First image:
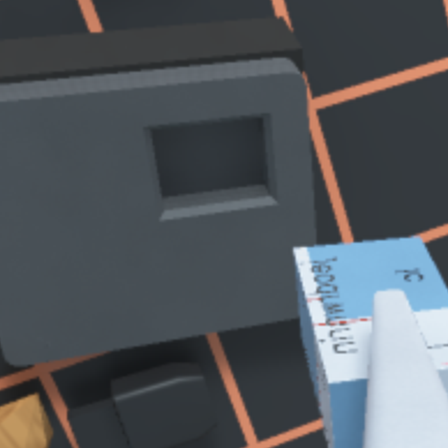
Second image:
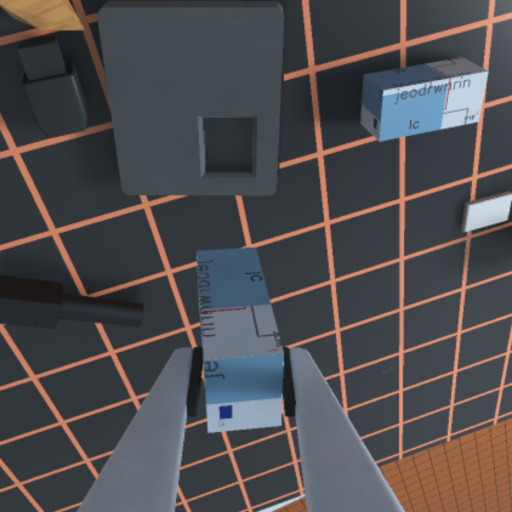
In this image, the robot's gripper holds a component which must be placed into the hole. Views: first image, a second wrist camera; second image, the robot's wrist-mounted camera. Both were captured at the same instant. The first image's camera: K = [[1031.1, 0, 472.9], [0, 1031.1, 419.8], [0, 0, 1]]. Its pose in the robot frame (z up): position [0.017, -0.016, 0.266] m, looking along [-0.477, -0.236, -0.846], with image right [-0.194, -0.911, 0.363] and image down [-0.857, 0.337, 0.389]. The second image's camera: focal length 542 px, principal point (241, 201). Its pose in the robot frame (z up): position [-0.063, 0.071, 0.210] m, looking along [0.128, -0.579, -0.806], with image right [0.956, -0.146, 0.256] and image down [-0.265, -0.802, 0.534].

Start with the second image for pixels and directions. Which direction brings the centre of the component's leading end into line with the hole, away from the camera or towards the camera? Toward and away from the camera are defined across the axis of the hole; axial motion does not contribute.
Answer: towards

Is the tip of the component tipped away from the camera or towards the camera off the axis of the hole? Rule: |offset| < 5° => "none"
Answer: away

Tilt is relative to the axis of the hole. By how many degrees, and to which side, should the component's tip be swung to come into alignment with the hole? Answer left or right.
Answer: 6.2 degrees, right

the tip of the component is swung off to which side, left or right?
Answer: left
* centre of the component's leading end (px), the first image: (360, 287)
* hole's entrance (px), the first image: (214, 167)
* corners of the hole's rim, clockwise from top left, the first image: (151, 132), (264, 119), (271, 199), (164, 213)
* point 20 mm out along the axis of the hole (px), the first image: (231, 207)
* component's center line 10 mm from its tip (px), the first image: (368, 310)
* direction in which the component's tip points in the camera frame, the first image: [-0.25, -0.54, 0.81]
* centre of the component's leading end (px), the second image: (226, 280)
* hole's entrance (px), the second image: (228, 147)
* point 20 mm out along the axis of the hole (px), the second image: (226, 173)
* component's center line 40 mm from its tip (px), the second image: (240, 367)
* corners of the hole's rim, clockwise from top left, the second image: (202, 119), (253, 119), (252, 174), (204, 174)
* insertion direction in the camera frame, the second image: [0.00, -0.55, 0.83]
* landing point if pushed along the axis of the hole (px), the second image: (230, 183)
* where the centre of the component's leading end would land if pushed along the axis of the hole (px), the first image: (286, 155)

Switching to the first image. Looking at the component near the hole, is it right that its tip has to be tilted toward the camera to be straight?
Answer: Yes
